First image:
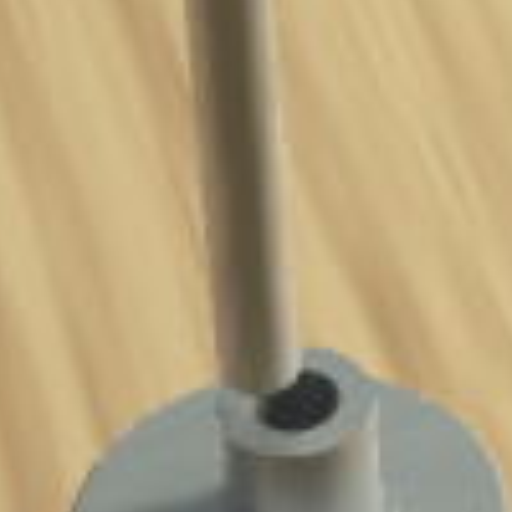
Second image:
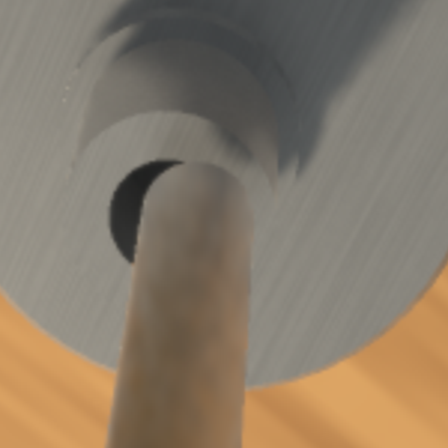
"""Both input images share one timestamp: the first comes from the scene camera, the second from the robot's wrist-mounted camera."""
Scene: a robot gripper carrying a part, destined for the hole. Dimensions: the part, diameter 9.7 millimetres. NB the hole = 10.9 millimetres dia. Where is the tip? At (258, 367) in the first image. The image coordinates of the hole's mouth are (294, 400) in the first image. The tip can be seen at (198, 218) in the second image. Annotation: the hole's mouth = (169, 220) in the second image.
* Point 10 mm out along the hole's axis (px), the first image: (289, 338)
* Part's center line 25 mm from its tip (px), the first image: (245, 207)
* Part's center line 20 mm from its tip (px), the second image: (187, 318)
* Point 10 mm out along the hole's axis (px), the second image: (163, 267)
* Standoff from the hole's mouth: 0.0061 m
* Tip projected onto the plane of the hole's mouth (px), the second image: (200, 190)
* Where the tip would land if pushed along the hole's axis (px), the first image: (261, 404)
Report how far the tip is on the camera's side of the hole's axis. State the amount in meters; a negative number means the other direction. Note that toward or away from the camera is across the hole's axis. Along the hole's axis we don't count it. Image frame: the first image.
0.0003
